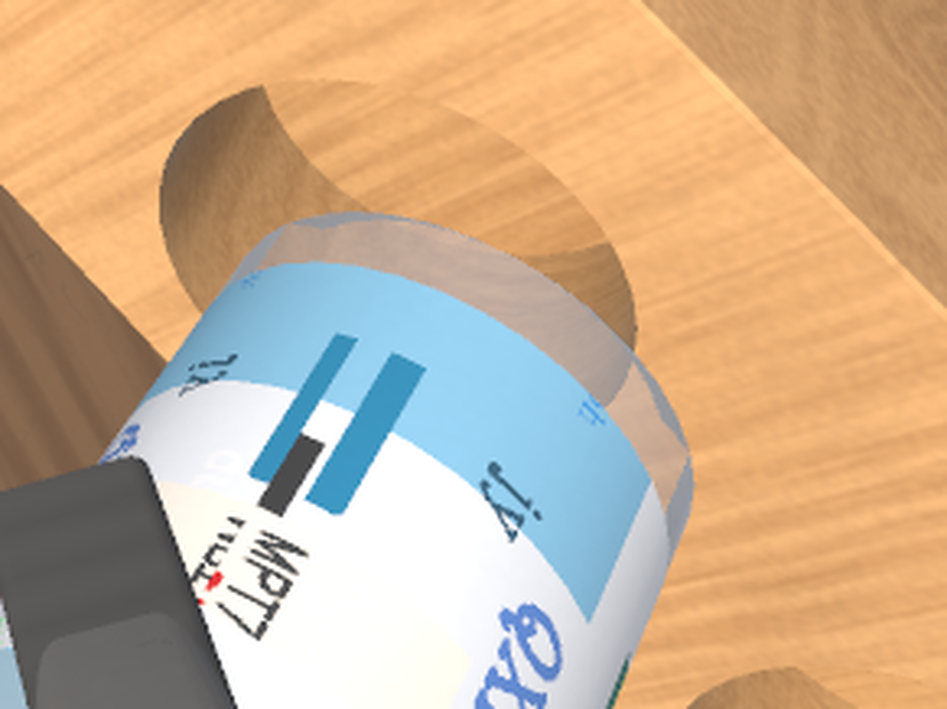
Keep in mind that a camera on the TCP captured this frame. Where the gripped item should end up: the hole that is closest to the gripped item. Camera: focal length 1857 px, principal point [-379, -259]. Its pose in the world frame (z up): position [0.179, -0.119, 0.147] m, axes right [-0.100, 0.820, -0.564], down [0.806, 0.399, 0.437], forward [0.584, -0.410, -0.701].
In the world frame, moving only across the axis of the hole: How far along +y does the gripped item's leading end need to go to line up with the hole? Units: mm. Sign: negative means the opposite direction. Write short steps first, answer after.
Move right ≈ -6.1 mm, along [-0.08, 1.00, 0.00]
Move farther from the camera ≈ 2.4 mm, along [1.00, 0.08, 0.00]
y: -6.1 × 1.0 + 2.4 × 0.08 = -5.9 mm
=> -5.9
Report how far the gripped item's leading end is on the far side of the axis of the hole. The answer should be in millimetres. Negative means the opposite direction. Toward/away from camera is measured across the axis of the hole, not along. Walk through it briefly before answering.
Leading end at [455, 377], hole at [380, 271]
Gap along the axis ≈ 8.3 mm
Pushed straight in, it lands at [487, 289]
Its miss has a component of 27.5 px closer to the camera
Scale that way ≈ 11.25 px/mm
Offset = 27.5 / 11.25 = 2.4 mm
=> -2.4
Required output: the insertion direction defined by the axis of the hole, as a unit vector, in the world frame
[0.00, 0.00, -1.00]
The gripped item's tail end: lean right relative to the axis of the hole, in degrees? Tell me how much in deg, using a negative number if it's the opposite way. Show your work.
Leading end at [455, 377]
20 mm back along its center line: [320, 621]
If it were straight, that would be at [361, 633]
The difference has a component of 42.8 px left
At about 21.39 px/mm, that's 42.8 / 21.39 = 2.0 mm
Its tail end leans asin(2.0 / 20) = 6° that way, so its leading end points right
=> -6
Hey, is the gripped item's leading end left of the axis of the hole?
No
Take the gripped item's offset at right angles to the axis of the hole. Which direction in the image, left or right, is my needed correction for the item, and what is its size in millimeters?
Left, 6.1 mm
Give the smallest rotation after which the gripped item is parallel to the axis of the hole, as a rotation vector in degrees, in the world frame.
[-6, -3, 0]
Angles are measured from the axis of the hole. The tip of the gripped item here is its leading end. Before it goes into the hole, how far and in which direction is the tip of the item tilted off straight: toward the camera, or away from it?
3° toward the camera
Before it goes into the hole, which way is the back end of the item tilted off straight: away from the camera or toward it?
The back end is tilted 3° away from the camera.
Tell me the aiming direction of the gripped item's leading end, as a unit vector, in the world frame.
[-0.05, 0.10, -0.99]
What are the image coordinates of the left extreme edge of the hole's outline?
[162, 171]
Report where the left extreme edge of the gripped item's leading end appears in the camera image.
[276, 278]
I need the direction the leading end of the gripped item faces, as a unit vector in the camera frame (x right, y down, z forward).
[0.64, -0.44, 0.63]
